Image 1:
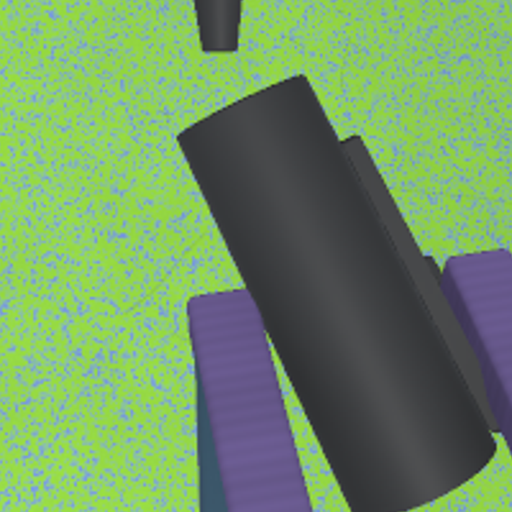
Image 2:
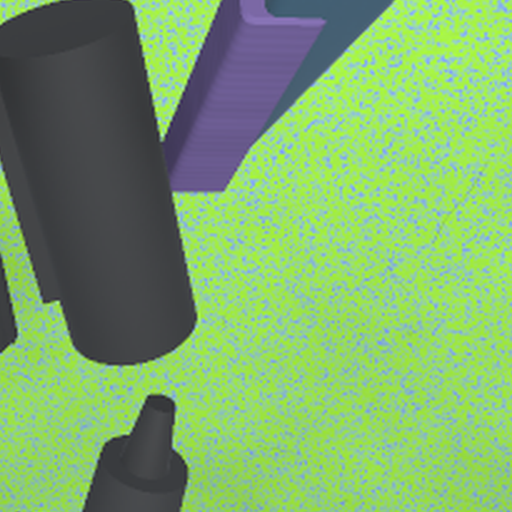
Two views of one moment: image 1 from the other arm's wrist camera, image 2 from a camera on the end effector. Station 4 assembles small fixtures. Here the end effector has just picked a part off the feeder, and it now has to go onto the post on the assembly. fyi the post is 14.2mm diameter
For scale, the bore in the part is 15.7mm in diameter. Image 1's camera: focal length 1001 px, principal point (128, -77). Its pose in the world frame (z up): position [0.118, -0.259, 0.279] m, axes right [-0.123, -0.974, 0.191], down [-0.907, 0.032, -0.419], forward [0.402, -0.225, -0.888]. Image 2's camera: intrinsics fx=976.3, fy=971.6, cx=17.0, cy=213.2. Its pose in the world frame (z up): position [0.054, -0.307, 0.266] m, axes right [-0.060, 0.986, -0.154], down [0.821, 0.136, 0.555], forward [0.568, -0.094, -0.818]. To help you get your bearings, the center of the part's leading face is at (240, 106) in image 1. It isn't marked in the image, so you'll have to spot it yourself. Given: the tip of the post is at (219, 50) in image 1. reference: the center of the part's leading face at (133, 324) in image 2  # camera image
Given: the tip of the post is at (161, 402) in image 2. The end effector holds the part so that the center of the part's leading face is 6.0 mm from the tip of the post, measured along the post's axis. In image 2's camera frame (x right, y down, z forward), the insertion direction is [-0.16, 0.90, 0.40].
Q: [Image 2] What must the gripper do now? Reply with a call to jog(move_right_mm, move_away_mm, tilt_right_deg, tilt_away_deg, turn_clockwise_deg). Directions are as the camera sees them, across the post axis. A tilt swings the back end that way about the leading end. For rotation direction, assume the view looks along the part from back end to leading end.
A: jog(6.5, -8.7, 22, 12, 0)
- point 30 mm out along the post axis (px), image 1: (227, 315)
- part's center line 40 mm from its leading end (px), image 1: (393, 416)
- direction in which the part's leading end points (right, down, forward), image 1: [-0.42, -0.86, 0.28]
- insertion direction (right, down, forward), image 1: [-0.01, -0.97, 0.24]
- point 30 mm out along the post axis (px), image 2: (214, 207)
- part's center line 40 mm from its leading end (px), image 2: (71, 75)
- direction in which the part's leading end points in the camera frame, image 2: [0.25, 0.84, 0.49]
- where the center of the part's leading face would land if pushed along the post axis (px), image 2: (124, 359)
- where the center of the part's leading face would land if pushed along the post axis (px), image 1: (238, 59)
